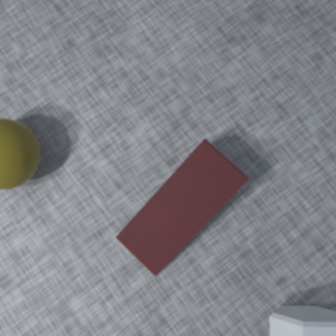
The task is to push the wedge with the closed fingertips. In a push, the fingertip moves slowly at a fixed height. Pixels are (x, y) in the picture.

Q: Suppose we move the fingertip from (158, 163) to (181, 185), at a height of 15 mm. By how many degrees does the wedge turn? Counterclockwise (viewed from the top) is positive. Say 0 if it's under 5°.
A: 0
